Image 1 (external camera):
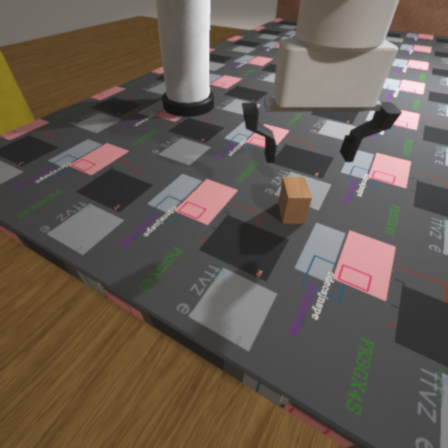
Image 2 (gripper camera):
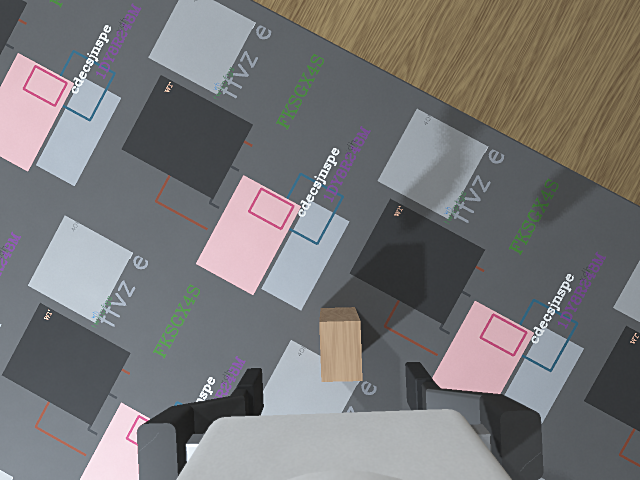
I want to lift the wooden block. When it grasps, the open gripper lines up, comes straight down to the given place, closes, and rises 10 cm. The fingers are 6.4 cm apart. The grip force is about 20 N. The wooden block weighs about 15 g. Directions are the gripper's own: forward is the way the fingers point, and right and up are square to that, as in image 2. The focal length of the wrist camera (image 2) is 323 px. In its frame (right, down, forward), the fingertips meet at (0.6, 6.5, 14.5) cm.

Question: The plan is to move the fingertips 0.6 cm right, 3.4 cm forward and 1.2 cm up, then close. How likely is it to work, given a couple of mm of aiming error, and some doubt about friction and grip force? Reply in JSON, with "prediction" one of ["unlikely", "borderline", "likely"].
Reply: {"prediction": "borderline"}

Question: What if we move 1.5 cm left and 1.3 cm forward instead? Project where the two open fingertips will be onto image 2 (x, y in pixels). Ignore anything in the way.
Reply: (238, 377) and (369, 372)

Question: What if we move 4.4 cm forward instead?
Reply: (278, 353) and (387, 348)

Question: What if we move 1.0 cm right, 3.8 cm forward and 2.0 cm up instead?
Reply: (291, 321) and (404, 317)

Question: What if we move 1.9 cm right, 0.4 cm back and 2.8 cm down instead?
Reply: (308, 453) and (455, 448)

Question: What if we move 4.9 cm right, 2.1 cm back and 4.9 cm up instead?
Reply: (374, 280) and (545, 273)

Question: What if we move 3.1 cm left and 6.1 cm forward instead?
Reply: (234, 345) and (333, 341)

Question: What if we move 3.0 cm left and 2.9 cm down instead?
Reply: (201, 454) and (342, 449)
